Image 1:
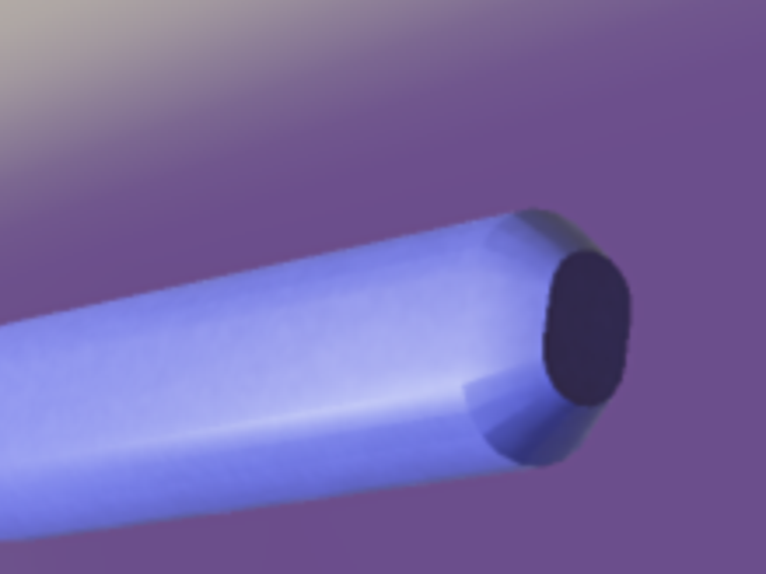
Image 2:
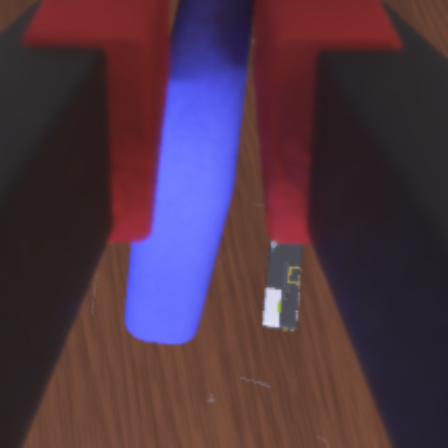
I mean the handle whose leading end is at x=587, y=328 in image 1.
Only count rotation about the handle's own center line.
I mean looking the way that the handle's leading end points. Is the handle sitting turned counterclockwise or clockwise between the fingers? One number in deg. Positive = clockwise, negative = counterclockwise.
4.2
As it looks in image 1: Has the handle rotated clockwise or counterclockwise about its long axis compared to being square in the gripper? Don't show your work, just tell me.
Counterclockwise
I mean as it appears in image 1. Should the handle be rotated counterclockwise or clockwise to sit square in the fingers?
Clockwise
